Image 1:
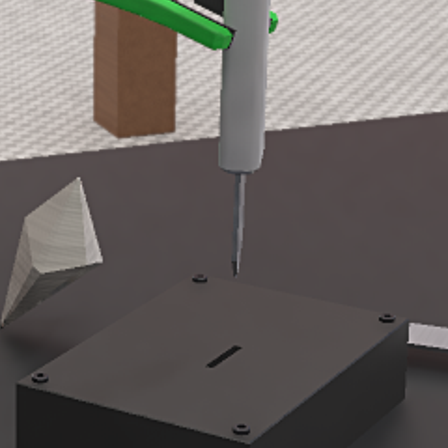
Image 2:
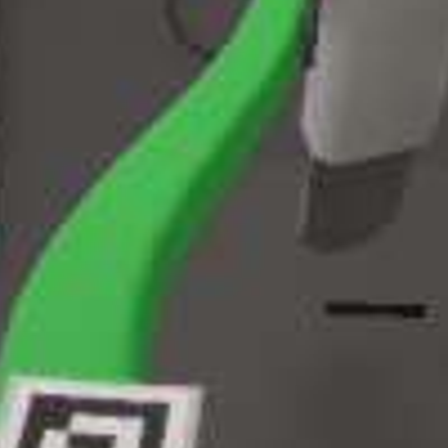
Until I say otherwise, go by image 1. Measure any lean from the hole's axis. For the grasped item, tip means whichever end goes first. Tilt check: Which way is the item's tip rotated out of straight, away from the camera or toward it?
The tip is rotated 5° away from the camera.
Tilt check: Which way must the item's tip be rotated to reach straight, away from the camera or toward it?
The tip must be rotated 5° toward the camera.
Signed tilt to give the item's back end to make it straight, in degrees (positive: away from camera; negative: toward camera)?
+5°
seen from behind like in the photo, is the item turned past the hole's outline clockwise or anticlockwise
anticlockwise
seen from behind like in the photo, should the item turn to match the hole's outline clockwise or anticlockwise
clockwise
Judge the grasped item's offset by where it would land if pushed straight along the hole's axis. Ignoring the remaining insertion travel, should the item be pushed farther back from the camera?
No.
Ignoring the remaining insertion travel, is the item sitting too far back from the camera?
Yes.
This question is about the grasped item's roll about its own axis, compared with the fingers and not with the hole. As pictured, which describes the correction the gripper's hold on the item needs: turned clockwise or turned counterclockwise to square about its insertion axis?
It needs to be turned clockwise.
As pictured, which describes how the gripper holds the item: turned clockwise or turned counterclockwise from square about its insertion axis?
It's held turned counterclockwise from square.
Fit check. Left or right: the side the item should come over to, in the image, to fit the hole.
Left
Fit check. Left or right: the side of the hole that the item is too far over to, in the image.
Right
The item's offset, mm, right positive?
3.1 mm
